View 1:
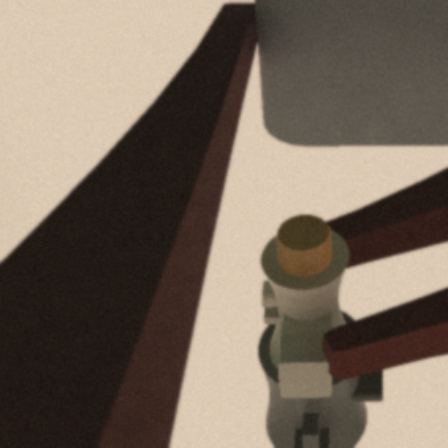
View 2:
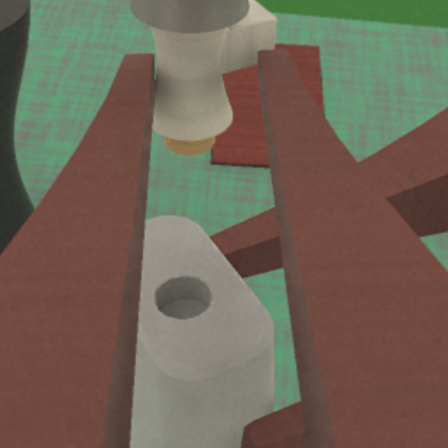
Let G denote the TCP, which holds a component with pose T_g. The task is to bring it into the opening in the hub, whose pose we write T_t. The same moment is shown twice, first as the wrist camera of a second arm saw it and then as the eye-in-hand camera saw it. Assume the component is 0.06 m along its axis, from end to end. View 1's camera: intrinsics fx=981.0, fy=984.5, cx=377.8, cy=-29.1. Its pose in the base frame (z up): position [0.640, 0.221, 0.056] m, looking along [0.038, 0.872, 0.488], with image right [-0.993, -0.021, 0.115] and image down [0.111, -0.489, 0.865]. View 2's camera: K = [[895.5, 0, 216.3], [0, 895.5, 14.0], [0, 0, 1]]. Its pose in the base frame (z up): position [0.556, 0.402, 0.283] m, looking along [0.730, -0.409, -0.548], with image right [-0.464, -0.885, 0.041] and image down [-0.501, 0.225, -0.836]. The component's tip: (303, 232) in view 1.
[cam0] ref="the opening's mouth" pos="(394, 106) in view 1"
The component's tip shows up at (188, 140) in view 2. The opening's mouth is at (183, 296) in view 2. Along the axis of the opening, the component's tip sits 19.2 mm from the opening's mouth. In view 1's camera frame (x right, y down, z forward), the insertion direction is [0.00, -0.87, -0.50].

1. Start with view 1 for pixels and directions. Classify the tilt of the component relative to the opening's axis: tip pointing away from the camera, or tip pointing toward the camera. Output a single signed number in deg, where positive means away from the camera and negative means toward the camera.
2

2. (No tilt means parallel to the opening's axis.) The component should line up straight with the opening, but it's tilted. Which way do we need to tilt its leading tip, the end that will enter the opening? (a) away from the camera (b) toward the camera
b

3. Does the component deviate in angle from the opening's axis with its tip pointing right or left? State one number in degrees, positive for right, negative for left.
-1

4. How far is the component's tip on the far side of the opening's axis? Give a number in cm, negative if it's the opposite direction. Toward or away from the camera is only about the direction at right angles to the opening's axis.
-0.93
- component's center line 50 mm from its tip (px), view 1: (317, 427)
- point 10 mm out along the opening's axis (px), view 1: (393, 152)
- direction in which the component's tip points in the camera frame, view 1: [-0.02, -0.88, -0.47]
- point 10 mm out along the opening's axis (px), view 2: (181, 251)
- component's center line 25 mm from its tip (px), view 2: (189, 17)
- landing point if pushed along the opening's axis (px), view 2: (192, 224)
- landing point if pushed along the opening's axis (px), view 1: (299, 144)

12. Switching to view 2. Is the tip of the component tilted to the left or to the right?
The tip is tilted to the left.

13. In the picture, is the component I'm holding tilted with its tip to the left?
Yes
